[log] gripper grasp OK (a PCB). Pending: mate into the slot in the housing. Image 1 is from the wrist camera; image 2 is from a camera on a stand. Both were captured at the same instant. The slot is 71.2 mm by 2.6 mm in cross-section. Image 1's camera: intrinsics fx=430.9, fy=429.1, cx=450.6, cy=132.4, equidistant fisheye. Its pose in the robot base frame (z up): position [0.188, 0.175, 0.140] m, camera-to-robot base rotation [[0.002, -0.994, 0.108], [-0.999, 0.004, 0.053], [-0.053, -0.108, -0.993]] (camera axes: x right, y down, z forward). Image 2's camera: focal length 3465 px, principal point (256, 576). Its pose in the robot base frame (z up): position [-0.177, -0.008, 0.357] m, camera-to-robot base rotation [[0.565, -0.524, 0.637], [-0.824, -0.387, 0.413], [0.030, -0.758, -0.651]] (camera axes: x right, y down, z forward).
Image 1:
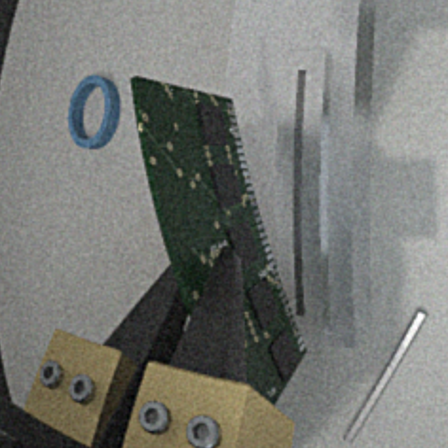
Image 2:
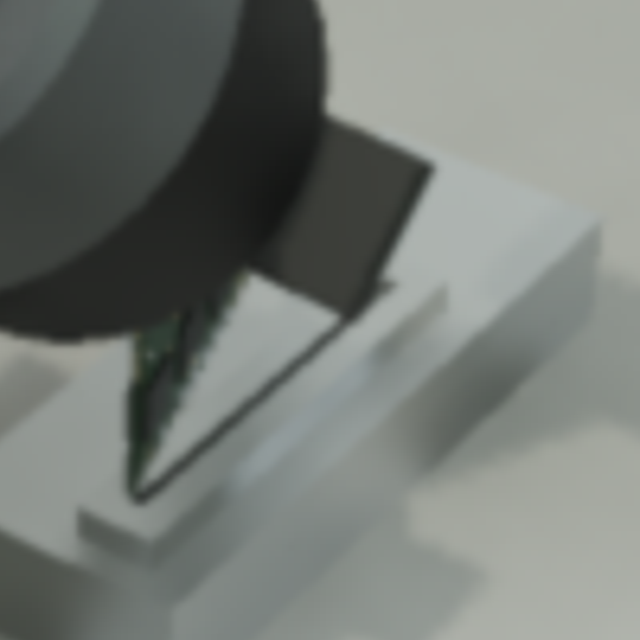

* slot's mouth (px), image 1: (297, 194)
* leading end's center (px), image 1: (262, 230)
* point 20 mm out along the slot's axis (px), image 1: (264, 196)
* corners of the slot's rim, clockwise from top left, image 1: (298, 71), (306, 71), (304, 315), (296, 314)
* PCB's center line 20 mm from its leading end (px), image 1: (228, 247)
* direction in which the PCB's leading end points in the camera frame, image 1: [-0.04, 0.03, 1.00]
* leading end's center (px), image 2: (211, 344)
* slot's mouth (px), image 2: (270, 387)
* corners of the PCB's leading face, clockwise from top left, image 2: (279, 207), (288, 210), (137, 493), (127, 490)
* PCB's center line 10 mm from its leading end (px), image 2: (215, 296)
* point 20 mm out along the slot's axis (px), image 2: (275, 282)
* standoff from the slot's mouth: 12 mm
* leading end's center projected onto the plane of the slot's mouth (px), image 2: (209, 404)
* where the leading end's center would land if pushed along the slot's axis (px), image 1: (281, 225)
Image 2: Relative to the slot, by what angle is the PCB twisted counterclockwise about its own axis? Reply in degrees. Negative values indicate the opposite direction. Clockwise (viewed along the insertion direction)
15.3
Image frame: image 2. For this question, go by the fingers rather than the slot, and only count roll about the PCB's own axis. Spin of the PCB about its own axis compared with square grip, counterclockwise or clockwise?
counterclockwise
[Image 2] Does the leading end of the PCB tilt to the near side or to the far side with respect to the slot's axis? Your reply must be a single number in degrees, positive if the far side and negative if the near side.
6.9
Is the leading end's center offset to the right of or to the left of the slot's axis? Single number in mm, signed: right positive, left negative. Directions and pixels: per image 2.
-9
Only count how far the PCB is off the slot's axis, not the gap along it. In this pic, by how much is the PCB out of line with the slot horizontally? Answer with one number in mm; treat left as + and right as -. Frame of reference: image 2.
+9 mm
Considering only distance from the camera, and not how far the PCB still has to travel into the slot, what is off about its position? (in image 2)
It is too close to the camera
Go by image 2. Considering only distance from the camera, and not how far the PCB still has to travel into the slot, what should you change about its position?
Move it farther from the camera
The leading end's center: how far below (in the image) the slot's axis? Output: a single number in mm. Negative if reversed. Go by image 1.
8
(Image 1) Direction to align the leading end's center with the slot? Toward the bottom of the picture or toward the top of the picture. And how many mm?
8 mm up
